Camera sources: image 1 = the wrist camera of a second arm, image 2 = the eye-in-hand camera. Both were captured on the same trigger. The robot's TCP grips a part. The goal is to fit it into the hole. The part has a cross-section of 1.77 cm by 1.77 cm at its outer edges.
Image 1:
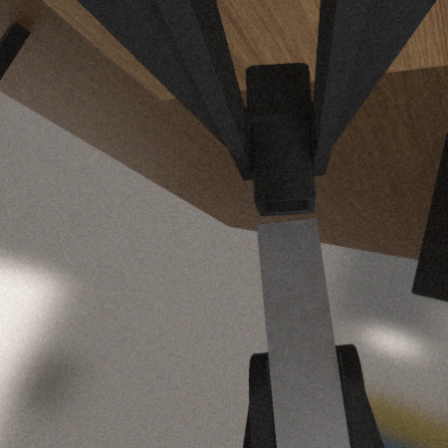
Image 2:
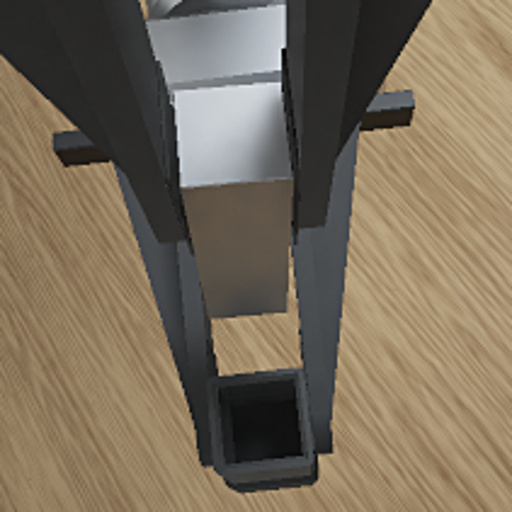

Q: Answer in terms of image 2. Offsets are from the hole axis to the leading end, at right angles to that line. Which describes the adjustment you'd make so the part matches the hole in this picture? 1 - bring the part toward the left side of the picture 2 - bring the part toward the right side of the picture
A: 2
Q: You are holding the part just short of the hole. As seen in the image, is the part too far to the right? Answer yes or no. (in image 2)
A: No
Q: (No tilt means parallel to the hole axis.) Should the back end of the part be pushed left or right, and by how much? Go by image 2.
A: Left, 3°
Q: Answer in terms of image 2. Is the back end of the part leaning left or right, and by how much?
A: Right, 3°
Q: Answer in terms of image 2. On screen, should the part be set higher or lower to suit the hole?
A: lower
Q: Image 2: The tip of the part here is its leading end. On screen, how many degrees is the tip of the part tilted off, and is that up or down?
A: 5°, down
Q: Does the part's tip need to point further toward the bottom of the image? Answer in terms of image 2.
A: No
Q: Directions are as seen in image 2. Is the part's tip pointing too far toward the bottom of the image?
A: Yes
